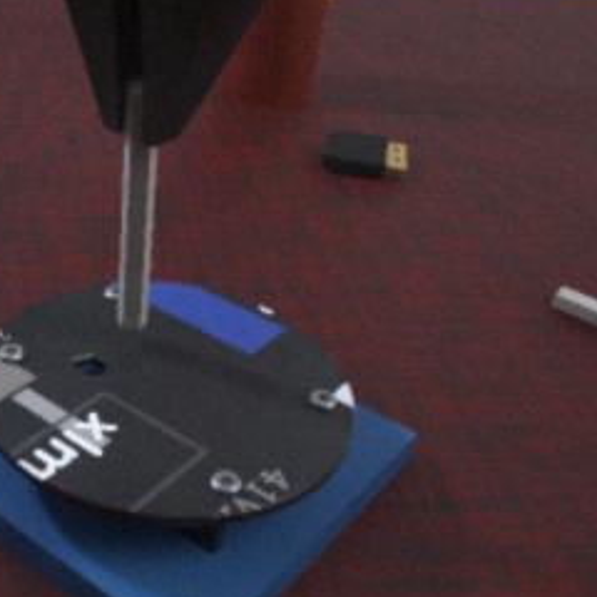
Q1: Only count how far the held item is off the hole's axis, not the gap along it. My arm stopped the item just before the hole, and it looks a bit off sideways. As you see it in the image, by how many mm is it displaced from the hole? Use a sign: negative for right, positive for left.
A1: -9.3 mm
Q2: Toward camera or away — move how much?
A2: 12.6 mm toward the camera.
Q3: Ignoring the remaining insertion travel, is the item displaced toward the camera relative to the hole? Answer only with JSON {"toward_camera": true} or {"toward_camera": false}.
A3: {"toward_camera": false}
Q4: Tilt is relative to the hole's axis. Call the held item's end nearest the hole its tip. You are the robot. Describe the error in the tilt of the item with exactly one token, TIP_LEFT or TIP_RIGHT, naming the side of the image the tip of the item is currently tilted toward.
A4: TIP_RIGHT
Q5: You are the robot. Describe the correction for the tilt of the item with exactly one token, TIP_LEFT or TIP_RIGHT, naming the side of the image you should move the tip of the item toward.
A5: TIP_LEFT
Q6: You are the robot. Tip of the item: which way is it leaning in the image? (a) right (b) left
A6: a
